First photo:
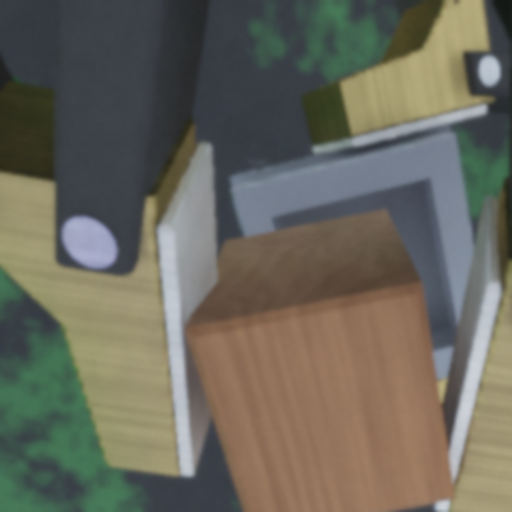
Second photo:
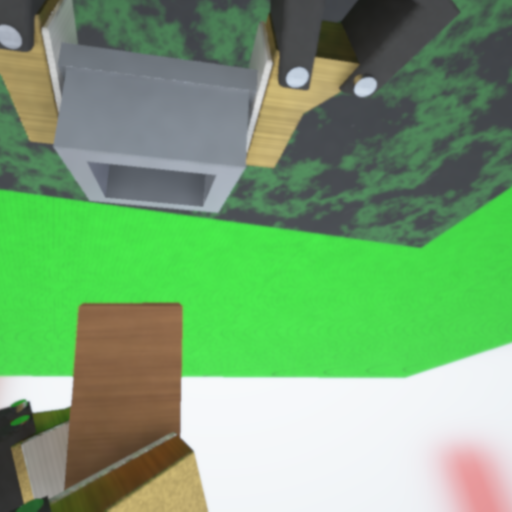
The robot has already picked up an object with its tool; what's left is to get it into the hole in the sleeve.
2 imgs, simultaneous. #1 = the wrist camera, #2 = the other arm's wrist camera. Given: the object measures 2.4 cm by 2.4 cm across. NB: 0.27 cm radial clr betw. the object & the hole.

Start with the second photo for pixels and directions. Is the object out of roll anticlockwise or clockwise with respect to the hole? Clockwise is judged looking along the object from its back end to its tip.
clockwise
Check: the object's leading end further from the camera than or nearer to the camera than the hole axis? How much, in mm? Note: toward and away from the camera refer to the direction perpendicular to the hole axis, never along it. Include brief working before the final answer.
Tip at (133, 303), hole at (154, 187)
Gap along the axis ≈ 29.9 mm
Pushed straight in, it lands at (145, 195)
Its miss has a component of 8.3 px further from the camera
Scale that way ≈ 1.04 px/mm
Offset = 8.3 / 1.04 = 8.0 mm
Answer: 8.0 mm further
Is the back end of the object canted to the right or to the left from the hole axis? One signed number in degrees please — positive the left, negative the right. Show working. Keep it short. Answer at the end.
Tip at (133, 303)
30 mm back along its center line: (127, 428)
If it were straight, that would be at (120, 427)
The difference has a component of 7.8 px to the right
At about 4.14 px/mm, that's 7.8 / 4.14 = 1.9 mm
Its back end leans asin(1.9 / 30) = 4° that way, so its tip points to the left
Answer: -4
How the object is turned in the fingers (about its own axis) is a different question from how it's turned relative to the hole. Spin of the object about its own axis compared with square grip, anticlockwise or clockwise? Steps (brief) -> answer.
Across its tip, its midline runs from (89, 303) to (175, 303)
Square in the fingers, that would run from (90, 303) to (172, 303)
So it's rolled about 19° anticlockwise
Answer: anticlockwise
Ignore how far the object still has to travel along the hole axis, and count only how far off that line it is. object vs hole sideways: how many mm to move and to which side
2.2 mm, right
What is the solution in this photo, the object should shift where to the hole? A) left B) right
B
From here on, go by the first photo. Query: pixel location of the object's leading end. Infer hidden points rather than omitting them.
(324, 307)
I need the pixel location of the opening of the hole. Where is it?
(370, 283)
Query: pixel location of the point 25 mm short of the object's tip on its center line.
(327, 354)
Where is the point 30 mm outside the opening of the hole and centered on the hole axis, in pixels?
(377, 313)
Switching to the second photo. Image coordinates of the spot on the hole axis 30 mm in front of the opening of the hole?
(142, 303)
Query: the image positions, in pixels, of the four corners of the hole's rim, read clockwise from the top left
(86, 161), (216, 175), (203, 206), (105, 197)
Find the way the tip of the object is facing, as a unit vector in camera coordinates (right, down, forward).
[0.00, -0.97, 0.23]
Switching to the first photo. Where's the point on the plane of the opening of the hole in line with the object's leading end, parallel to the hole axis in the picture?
(326, 278)
